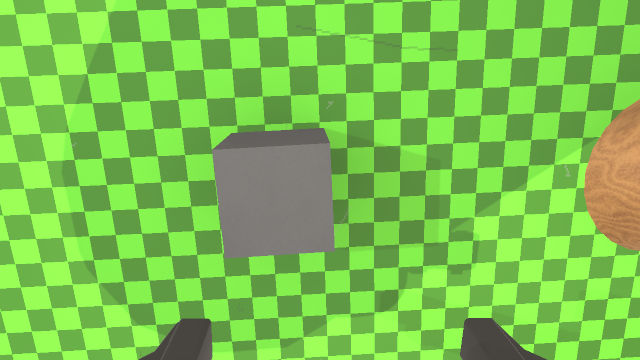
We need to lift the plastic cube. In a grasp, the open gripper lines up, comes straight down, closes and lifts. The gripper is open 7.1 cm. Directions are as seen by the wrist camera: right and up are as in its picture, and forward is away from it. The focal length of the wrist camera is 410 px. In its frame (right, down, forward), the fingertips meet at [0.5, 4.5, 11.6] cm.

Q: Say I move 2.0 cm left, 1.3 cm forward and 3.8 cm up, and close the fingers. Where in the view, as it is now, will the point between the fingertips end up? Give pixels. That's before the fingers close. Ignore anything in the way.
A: [274, 202]

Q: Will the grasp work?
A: Yes.
